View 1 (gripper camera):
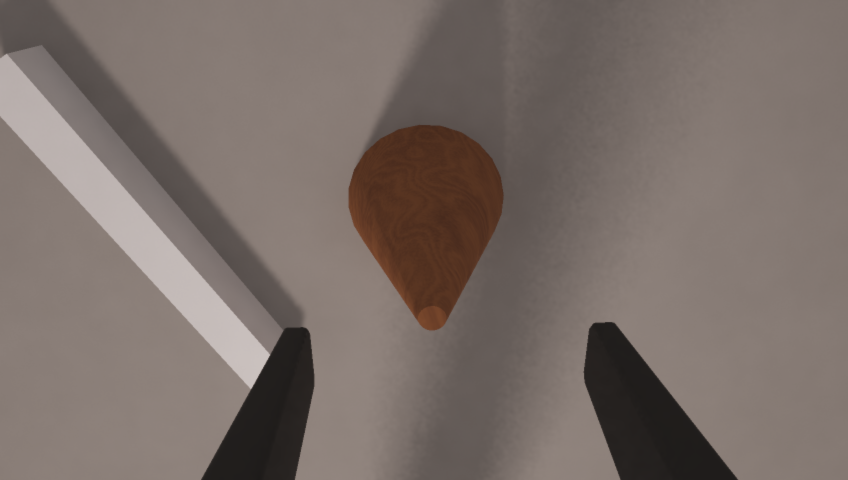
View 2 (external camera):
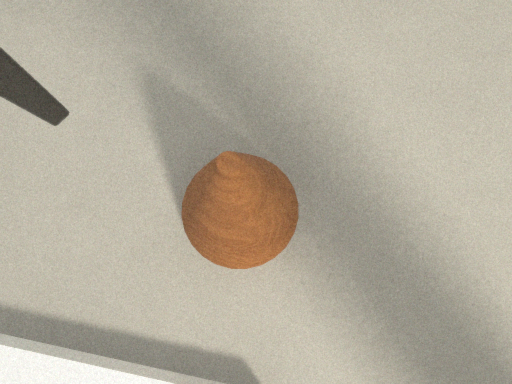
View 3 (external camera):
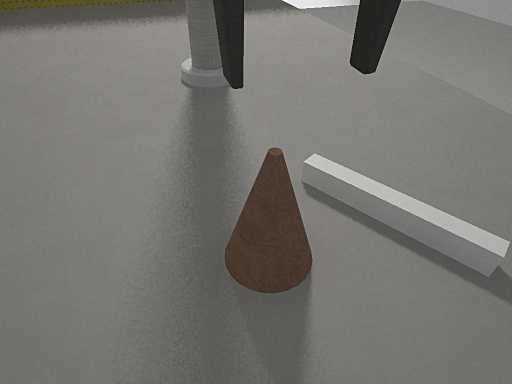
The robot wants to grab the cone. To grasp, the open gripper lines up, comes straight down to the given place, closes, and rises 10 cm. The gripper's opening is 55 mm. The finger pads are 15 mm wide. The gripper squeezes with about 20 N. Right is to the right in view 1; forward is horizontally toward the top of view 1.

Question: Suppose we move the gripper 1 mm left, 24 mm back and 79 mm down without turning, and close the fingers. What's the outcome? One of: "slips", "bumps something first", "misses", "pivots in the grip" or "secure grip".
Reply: secure grip

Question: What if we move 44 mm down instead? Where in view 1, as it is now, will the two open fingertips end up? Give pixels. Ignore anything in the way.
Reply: [337, 256] and [543, 253]

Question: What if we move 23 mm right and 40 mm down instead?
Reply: [423, 263] and [634, 260]

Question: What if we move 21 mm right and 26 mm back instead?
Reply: [418, 454] and [668, 449]
